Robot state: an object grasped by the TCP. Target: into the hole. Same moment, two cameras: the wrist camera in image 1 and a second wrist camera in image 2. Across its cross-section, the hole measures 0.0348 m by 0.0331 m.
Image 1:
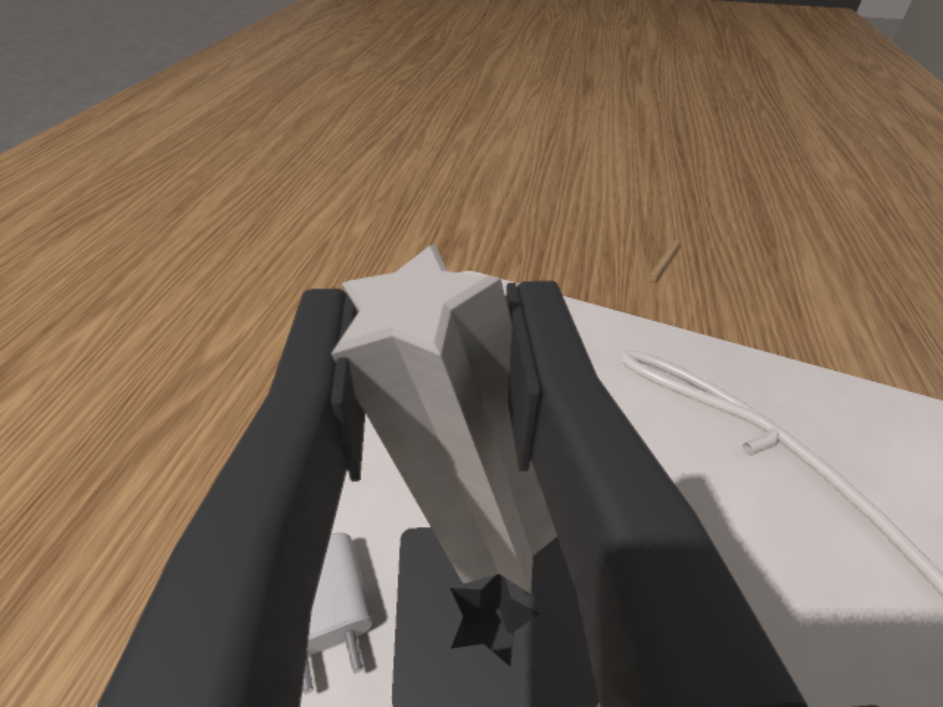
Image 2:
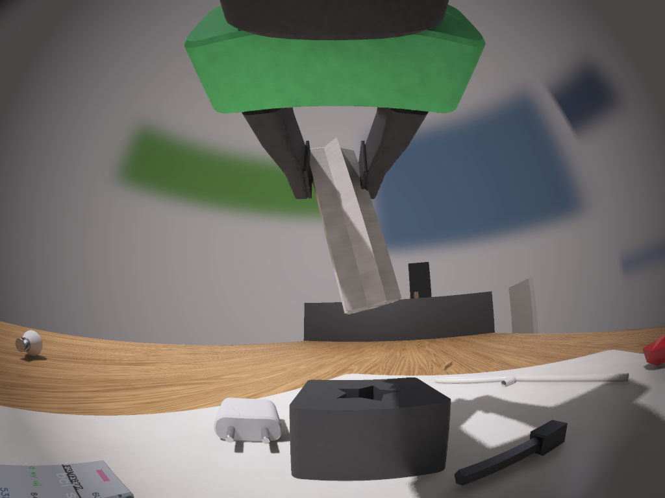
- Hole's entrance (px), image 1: (490, 615)
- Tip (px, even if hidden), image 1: (506, 545)
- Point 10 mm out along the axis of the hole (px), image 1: (491, 604)
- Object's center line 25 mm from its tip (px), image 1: (490, 505)
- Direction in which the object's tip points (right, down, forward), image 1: [0.22, 0.69, 0.69]
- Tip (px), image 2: (371, 307)
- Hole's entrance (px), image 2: (365, 392)
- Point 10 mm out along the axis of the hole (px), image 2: (366, 374)
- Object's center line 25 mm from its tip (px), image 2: (359, 264)
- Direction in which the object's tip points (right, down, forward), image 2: [0.23, 0.93, -0.29]
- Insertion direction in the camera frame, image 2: [0.00, 0.95, -0.30]
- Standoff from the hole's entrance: 45.3 mm
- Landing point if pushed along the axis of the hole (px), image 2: (371, 390)
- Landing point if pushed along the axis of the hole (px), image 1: (499, 604)

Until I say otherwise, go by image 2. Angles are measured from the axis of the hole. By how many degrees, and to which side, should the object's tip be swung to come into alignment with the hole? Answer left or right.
13 degrees, left

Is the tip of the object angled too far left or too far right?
Too far right

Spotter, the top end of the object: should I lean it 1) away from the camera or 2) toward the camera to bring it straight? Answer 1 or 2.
1

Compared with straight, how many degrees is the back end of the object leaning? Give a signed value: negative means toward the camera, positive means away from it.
-2°

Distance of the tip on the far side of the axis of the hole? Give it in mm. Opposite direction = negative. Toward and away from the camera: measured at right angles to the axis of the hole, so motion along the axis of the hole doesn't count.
4.1

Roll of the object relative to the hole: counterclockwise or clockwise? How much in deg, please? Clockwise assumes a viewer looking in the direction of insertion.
2 deg counterclockwise

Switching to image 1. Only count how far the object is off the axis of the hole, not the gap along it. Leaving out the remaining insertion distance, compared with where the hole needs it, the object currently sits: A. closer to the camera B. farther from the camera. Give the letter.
B

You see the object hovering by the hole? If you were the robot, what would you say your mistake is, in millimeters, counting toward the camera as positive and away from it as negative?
-4.4 mm
